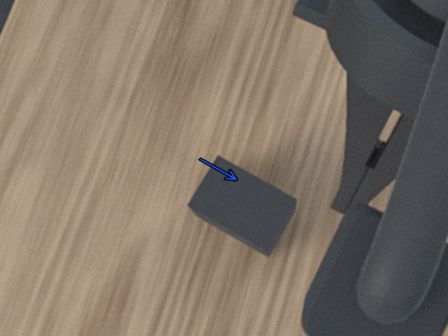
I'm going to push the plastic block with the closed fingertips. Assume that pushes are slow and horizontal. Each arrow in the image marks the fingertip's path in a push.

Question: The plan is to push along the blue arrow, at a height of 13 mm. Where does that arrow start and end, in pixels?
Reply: From (200, 159) to (235, 179)

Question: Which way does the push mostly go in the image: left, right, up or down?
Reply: right

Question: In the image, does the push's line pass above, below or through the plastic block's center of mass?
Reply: Above it

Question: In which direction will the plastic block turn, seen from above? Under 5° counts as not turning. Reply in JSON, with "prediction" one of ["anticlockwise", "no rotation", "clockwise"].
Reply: {"prediction": "clockwise"}
